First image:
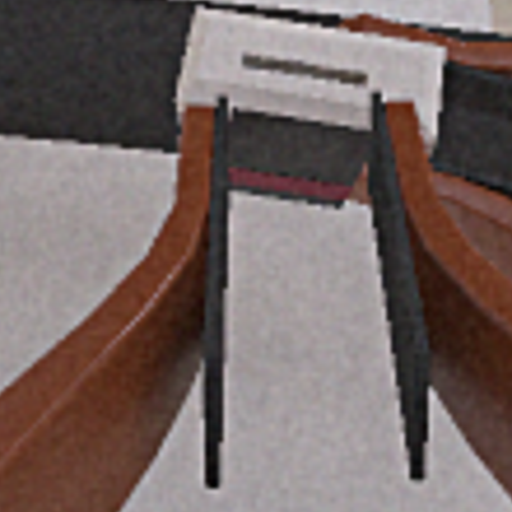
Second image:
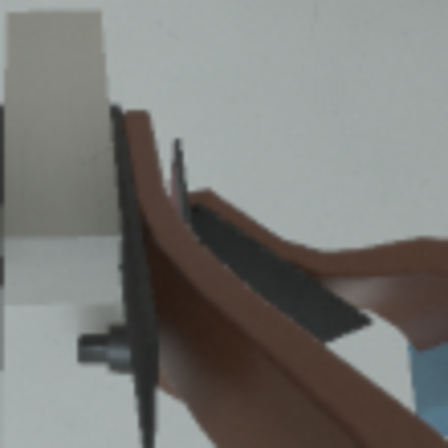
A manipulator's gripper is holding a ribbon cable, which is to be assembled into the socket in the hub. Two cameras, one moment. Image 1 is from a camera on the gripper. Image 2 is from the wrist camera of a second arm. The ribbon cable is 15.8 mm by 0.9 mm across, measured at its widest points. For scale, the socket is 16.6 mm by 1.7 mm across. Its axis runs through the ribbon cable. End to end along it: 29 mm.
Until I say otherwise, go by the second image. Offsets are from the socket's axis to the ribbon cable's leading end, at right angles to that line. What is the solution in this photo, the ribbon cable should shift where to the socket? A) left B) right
A

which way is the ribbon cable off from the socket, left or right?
right

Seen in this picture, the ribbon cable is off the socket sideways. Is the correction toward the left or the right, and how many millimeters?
Toward the left, 17 mm

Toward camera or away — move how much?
3 mm toward the camera.

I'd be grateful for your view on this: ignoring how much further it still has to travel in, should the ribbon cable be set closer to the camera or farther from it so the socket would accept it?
closer

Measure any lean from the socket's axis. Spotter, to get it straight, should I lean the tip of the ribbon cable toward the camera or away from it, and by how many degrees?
Toward the camera, 6°
